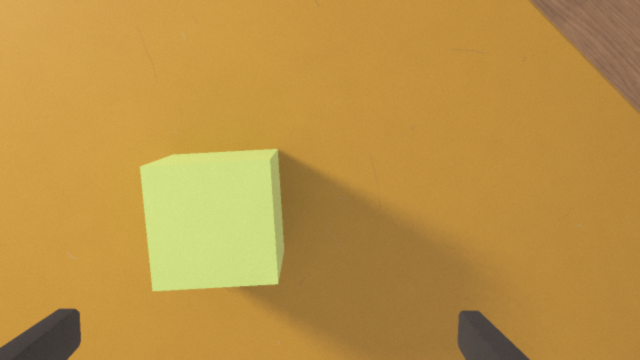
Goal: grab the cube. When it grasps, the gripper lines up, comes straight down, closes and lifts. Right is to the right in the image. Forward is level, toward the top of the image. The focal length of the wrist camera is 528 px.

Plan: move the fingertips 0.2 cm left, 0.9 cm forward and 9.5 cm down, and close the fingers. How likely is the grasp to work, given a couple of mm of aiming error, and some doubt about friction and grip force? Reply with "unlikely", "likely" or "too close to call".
too close to call
